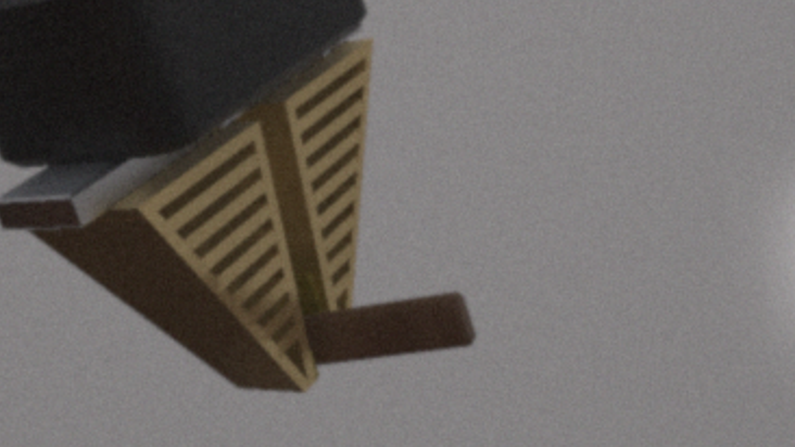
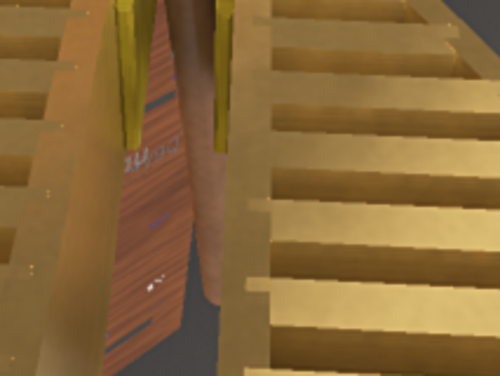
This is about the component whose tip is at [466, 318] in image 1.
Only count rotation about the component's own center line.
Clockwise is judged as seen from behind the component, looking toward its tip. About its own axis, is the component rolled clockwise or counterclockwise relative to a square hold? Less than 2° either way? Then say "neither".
Counterclockwise
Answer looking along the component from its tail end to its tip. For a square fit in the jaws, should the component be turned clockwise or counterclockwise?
Clockwise
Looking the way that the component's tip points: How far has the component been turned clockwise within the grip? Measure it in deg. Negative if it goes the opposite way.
-9
